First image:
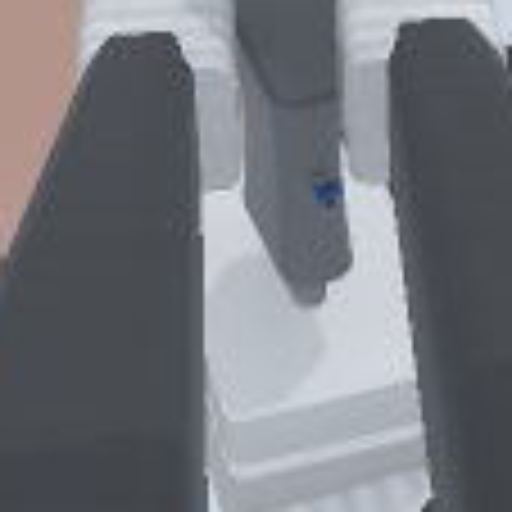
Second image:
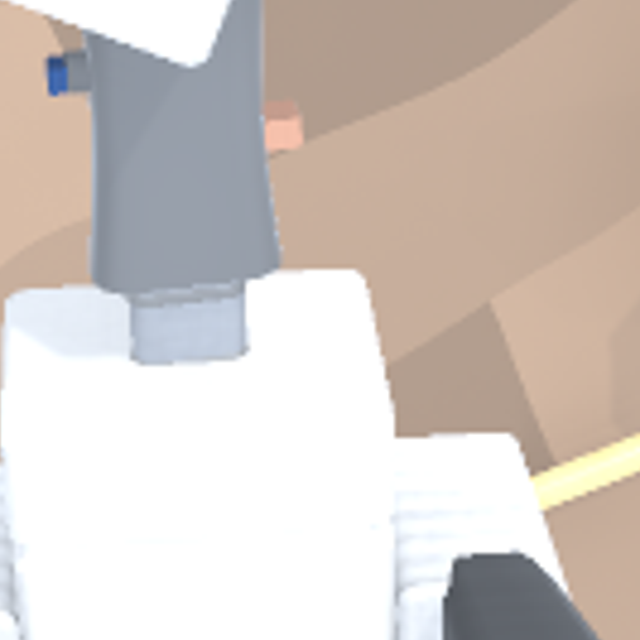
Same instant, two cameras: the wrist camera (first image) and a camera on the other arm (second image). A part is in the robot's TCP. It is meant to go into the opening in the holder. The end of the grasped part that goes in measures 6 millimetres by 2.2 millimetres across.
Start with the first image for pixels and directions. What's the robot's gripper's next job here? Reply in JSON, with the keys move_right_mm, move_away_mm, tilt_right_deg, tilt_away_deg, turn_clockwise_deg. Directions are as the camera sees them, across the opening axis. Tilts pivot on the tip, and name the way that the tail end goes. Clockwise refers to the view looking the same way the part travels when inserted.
{"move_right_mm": 0.0, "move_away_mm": -0.1, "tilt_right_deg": 0, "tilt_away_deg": 0, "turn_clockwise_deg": 6}

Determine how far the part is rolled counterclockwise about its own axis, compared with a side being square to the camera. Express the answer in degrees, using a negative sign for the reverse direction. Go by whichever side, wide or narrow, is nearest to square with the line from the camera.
+20
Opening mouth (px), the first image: (299, 270)
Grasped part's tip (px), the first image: (299, 268)
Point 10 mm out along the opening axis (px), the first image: (295, 185)
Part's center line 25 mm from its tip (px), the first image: (287, 39)
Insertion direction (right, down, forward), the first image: [0.11, 0.69, 0.71]
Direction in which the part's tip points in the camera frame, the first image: [0.12, 0.69, 0.71]
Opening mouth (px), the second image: (188, 350)
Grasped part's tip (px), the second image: (189, 348)
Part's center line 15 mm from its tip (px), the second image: (174, 85)
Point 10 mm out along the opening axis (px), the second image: (179, 180)
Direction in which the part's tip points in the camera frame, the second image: [0.09, 0.84, 0.54]
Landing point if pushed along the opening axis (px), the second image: (190, 350)
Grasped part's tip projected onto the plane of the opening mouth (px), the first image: (299, 270)
